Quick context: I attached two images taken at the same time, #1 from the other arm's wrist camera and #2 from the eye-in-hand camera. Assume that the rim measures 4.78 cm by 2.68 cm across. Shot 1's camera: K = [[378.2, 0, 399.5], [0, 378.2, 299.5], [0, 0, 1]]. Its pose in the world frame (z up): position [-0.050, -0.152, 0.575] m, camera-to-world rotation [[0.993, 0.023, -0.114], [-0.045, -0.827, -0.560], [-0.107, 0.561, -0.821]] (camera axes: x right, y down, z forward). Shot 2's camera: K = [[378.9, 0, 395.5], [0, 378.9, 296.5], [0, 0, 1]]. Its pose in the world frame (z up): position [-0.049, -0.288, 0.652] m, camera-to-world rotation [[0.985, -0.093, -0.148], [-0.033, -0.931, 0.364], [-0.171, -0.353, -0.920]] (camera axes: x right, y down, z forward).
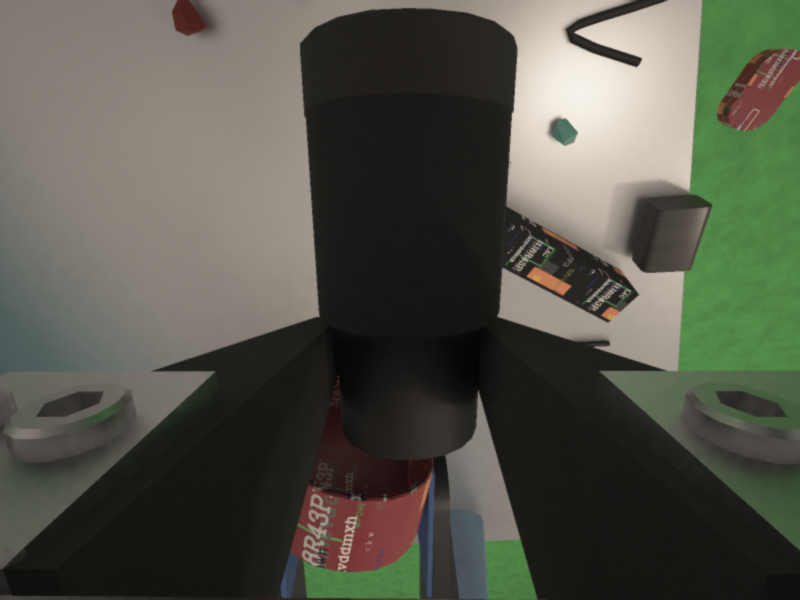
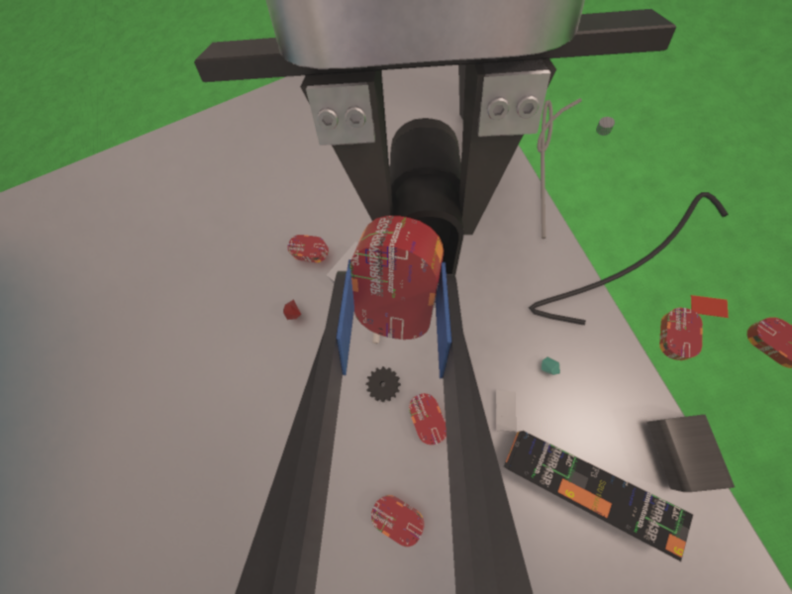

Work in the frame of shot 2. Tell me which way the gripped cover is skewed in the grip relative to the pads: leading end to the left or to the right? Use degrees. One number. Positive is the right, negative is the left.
11
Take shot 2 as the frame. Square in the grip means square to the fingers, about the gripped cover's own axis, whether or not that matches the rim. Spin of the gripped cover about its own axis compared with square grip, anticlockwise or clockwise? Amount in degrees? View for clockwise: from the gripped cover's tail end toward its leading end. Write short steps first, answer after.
Across its leading end, its midline runs from (363, 262) to (439, 275)
Square in the fingers, that would run from (363, 262) to (439, 275)
So it's rolled about 0°
=> 0°
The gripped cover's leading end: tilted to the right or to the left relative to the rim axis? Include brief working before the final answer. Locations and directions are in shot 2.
Leading end at (401, 269)
10 mm back along its center line: (395, 287)
If it were straight, that would be at (400, 288)
The difference has a component of 5.2 px to the left
At about 2.64 px/mm, that's 5.2 / 2.64 = 2.0 mm
Its tail end leans asin(2.0 / 10) = 12° that way, so its leading end points to the right
=> Right
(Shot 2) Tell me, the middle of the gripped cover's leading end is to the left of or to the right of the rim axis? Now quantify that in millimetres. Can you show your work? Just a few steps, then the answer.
Leading end at (401, 269), rim at (425, 258)
Gap along the axis ≈ 5.8 mm
Pushed straight on, it lands at (401, 258)
Its miss has a component of 24.5 px to the left
Scale that way ≈ 2.48 px/mm
Offset = 24.5 / 2.48 = 9.9 mm
=> Left, 9.9 mm
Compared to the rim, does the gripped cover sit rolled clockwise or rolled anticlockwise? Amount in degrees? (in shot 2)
0°
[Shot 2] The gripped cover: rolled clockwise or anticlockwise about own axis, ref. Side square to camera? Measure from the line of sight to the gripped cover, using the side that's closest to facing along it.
Anticlockwise
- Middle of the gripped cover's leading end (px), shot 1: (361, 414)
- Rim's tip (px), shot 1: (403, 390)
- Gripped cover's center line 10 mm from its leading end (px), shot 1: (354, 450)
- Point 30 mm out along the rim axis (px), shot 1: (404, 498)
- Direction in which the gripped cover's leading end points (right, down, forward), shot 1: [0.19, -0.95, -0.25]
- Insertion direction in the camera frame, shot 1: [-0.01, -0.96, -0.26]
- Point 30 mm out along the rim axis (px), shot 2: (428, 318)
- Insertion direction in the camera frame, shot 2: [0.02, -0.77, 0.64]
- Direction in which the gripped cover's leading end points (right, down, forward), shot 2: [0.22, -0.75, 0.63]
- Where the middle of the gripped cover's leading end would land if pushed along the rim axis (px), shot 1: (360, 391)
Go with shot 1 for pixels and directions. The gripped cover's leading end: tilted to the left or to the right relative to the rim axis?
Right
